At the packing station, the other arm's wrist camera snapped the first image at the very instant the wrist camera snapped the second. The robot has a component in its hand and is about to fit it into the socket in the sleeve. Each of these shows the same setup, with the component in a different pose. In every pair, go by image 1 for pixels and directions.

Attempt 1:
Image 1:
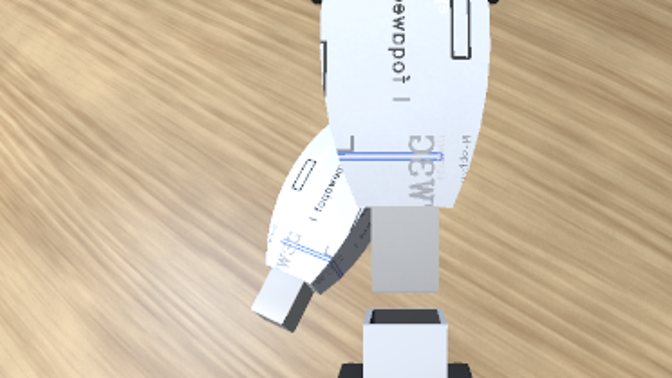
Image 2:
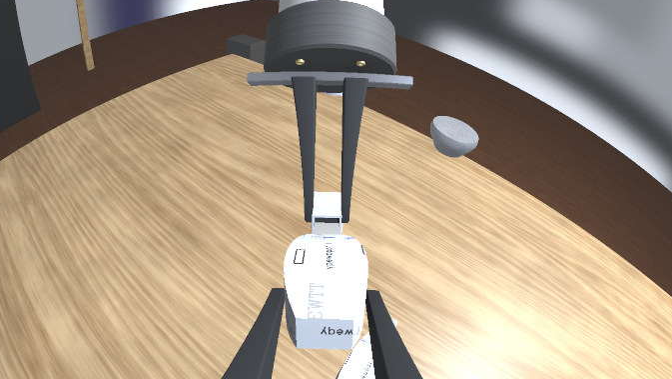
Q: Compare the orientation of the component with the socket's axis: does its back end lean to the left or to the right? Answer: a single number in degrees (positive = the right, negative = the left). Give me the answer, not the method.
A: 0.0
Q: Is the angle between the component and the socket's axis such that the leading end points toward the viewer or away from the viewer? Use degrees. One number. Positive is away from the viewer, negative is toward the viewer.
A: 0.0
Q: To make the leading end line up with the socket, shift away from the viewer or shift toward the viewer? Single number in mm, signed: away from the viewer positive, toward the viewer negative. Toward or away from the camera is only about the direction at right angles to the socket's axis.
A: 0.0
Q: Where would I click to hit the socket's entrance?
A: (405, 316)
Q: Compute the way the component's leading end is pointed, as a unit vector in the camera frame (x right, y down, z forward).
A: [0.00, 1.00, 0.07]

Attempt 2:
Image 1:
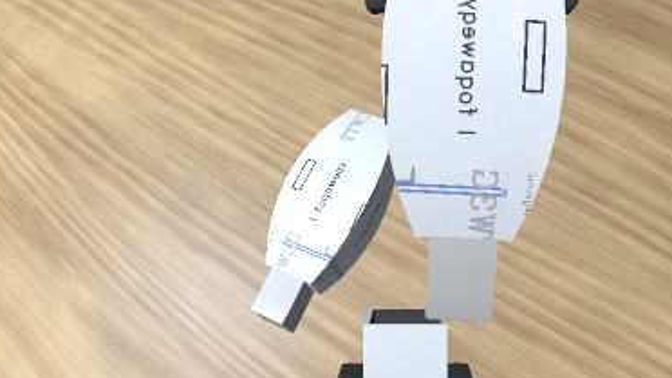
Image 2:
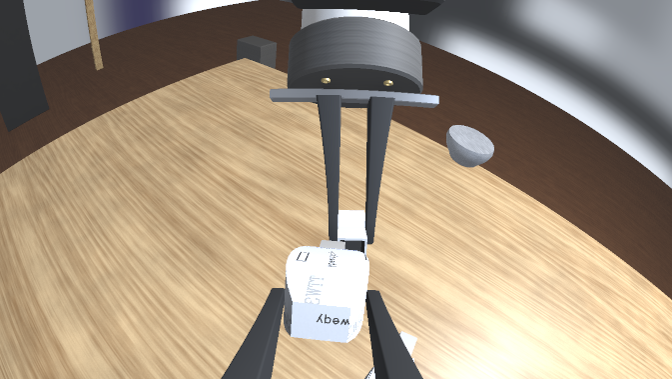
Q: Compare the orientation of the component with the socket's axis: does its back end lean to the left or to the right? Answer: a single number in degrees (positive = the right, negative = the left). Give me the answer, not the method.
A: 2.5
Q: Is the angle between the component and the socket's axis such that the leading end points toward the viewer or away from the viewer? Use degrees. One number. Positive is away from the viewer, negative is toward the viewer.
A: 10.1
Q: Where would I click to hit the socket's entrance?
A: (405, 316)
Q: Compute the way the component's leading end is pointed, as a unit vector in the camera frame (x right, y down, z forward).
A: [-0.03, 0.97, 0.24]

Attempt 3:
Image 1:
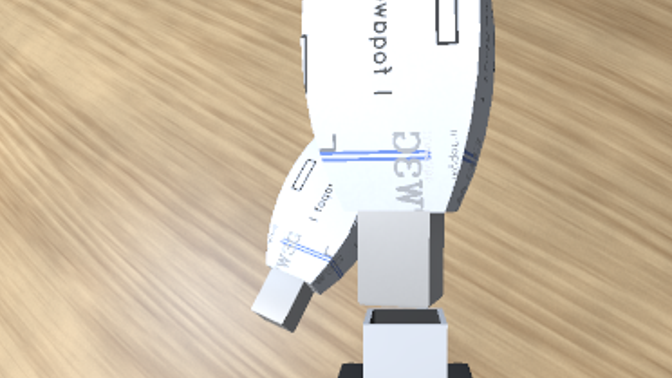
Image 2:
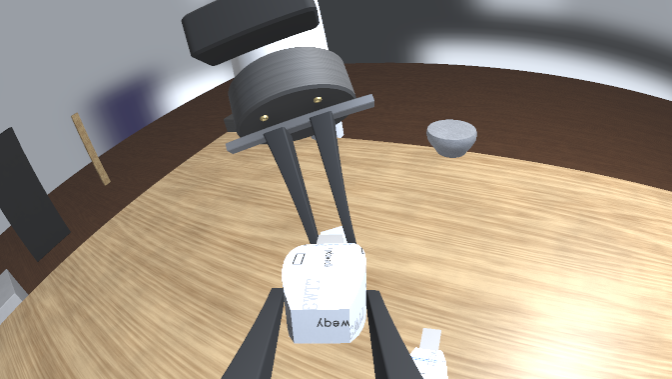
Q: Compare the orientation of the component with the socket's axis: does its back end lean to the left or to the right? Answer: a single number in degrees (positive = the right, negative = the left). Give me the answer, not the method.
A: 0.3
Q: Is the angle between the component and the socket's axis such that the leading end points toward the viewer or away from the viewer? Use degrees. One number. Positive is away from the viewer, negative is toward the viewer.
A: -1.2
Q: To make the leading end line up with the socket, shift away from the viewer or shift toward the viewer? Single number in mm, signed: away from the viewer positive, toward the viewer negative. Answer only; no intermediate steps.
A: 11.6
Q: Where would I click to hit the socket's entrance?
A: (405, 316)
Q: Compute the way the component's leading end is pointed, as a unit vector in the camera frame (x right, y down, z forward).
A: [-0.01, 1.00, 0.05]

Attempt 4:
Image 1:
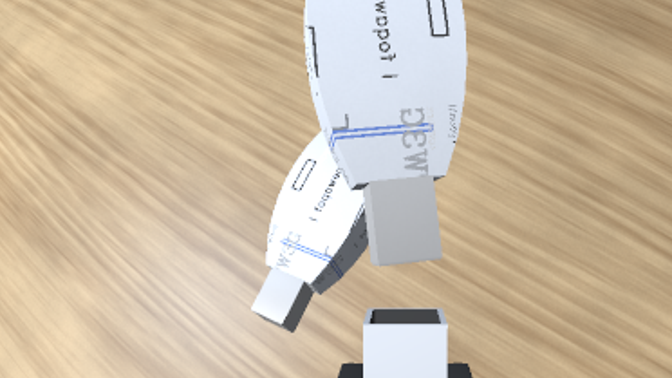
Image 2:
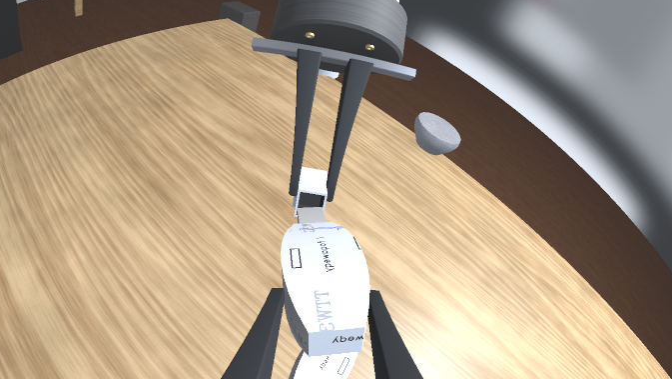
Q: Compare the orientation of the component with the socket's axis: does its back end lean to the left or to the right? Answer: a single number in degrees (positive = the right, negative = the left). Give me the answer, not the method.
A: -6.5
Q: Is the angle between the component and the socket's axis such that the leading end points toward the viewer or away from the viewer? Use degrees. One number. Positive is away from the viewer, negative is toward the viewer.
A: -4.7
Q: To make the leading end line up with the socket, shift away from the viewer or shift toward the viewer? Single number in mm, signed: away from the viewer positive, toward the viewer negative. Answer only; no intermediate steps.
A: -2.9
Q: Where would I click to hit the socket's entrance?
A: (405, 316)
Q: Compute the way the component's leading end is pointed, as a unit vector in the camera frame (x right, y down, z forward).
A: [0.11, 0.99, -0.01]

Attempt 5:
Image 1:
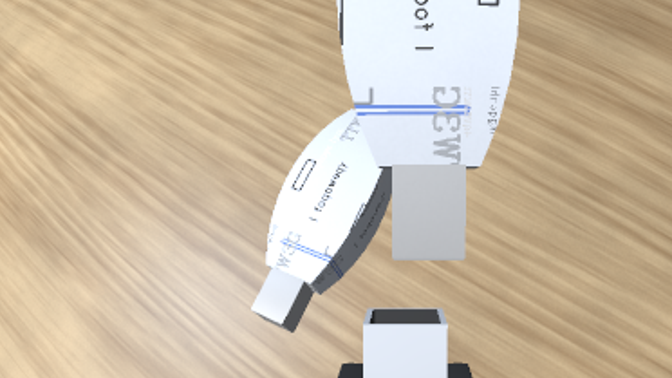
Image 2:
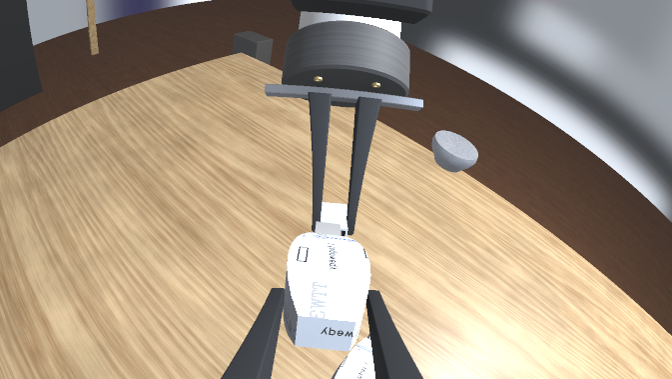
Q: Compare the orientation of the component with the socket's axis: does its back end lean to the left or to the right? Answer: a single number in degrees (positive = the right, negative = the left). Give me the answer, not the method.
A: 0.0
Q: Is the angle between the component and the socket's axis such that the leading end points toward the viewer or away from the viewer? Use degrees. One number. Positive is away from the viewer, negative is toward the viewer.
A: 0.0
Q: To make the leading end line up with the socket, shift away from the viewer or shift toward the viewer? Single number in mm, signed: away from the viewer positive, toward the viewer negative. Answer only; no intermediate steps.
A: 9.7
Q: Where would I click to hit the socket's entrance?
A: (405, 316)
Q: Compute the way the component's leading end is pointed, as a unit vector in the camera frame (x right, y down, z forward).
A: [0.00, 1.00, 0.07]
